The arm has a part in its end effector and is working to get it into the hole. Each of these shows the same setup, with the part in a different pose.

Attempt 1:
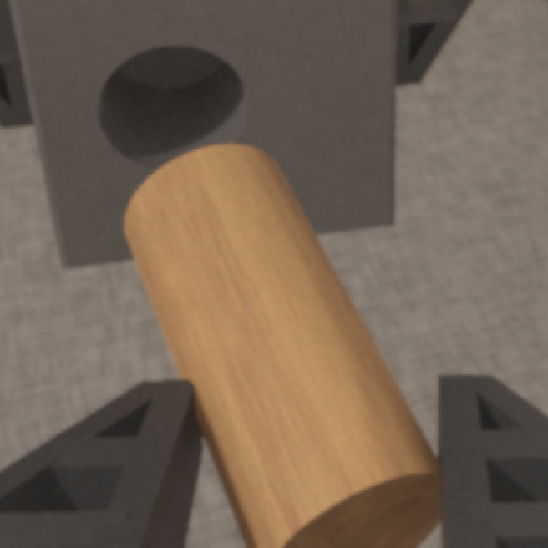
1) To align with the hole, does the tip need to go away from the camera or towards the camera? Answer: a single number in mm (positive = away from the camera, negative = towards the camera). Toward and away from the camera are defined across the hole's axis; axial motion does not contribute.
0.5
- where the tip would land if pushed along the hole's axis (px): (195, 104)

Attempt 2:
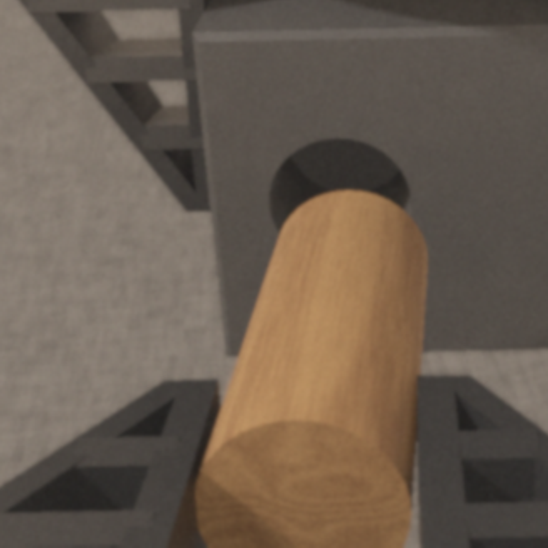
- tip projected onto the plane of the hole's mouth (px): (357, 203)

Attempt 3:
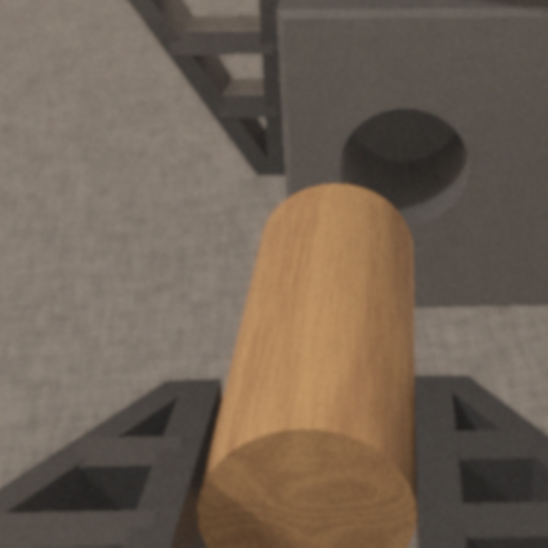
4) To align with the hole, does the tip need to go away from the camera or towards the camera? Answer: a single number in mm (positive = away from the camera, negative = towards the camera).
2.4
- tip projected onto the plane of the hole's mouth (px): (346, 149)

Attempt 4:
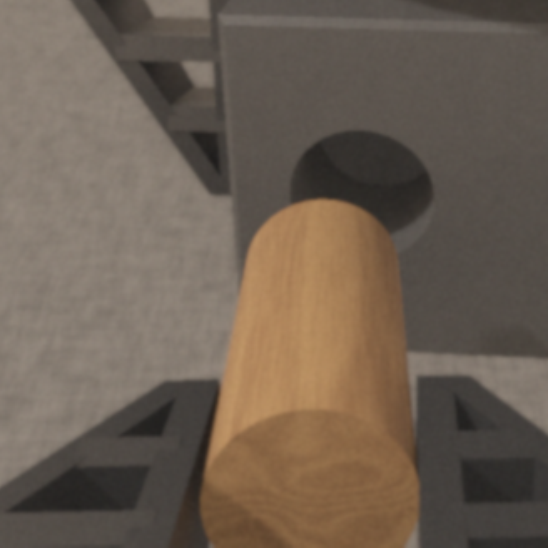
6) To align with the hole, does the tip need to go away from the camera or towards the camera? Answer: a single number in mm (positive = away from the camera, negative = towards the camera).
-4.4
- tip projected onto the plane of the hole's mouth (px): (337, 221)

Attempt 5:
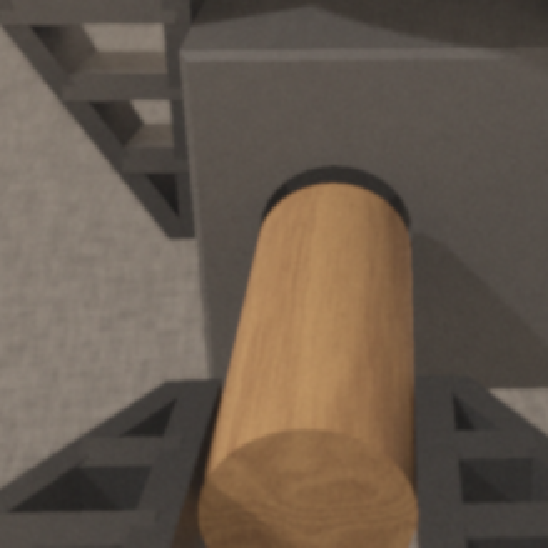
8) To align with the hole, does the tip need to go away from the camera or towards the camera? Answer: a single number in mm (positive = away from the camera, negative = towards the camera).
-0.2
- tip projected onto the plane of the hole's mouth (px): (336, 235)

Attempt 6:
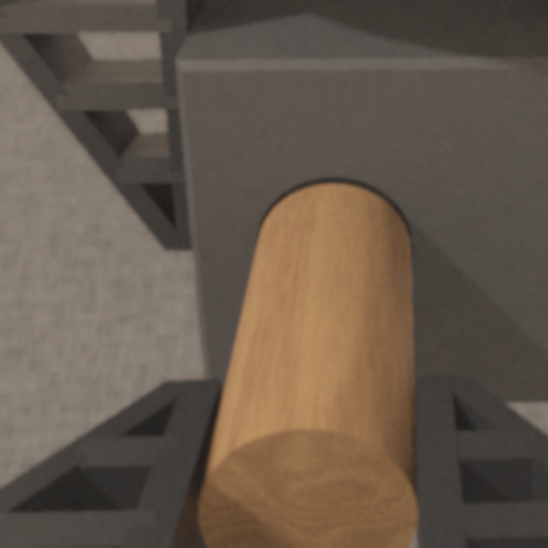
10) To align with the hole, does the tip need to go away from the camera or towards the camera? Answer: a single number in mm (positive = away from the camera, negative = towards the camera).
0.0
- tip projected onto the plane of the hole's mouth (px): (335, 246)
